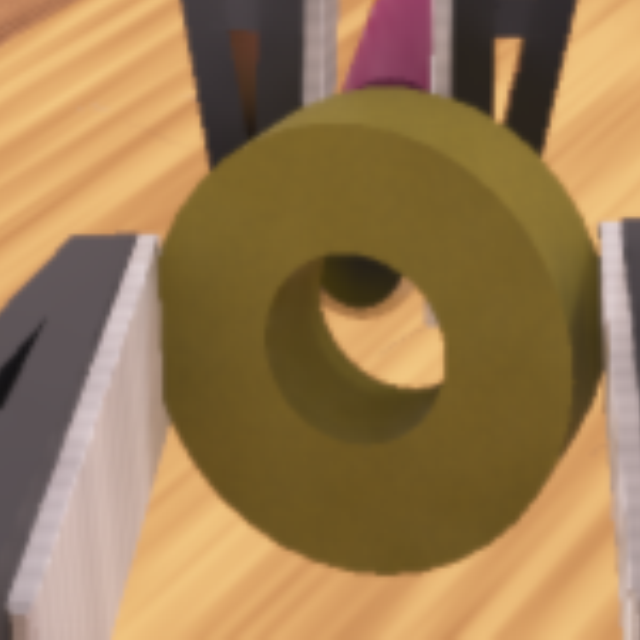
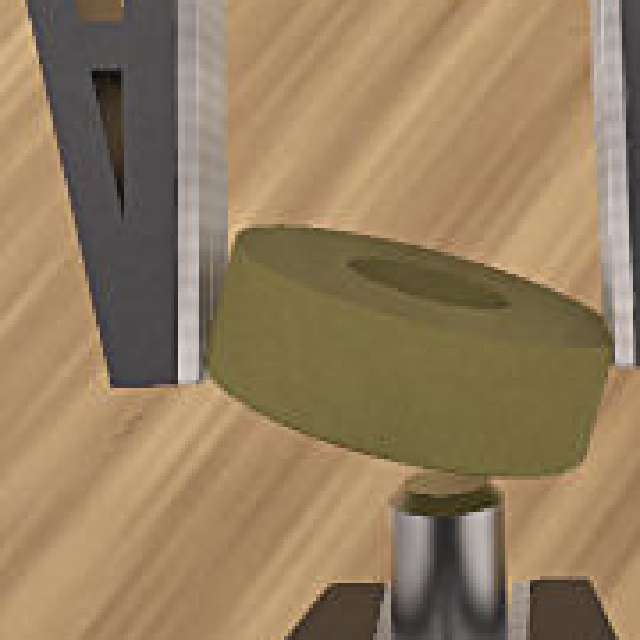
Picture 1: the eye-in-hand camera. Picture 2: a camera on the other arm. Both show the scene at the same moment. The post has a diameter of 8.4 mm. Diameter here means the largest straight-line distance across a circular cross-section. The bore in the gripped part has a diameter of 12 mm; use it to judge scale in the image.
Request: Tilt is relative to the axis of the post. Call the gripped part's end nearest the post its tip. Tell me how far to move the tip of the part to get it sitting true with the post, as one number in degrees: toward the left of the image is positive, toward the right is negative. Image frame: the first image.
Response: 16.1°
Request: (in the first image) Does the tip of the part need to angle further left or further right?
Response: Further left
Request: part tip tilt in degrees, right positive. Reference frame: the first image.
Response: 16.1
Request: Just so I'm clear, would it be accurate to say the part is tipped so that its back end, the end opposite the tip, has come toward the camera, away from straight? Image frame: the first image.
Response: No
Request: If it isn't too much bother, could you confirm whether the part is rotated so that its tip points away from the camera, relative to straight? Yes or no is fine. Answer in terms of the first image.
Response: No
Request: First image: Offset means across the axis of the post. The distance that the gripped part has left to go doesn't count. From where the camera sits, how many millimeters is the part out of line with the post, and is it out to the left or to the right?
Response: 3.4 mm, to the right
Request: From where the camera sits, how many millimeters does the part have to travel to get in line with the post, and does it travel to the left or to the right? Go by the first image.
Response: 3.4 mm, to the left
